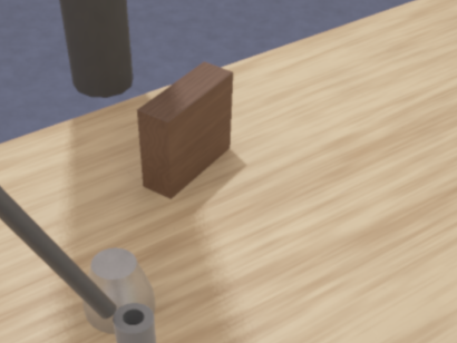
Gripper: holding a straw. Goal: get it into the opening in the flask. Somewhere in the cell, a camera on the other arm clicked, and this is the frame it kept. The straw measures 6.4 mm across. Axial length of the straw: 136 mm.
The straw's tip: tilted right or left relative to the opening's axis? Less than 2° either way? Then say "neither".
right
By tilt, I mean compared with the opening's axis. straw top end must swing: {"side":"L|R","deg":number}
{"side":"R","deg":28.1}
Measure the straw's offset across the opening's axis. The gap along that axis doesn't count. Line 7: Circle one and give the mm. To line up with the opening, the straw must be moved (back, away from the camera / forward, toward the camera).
Forward, toward the camera, 2.5 mm
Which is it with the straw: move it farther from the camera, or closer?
Move it closer to the camera, 2.5 mm.
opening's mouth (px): (133, 317)
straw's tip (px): (108, 311)
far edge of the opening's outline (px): (132, 309)
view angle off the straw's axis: 53.2°
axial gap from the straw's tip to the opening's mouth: 1.7 mm
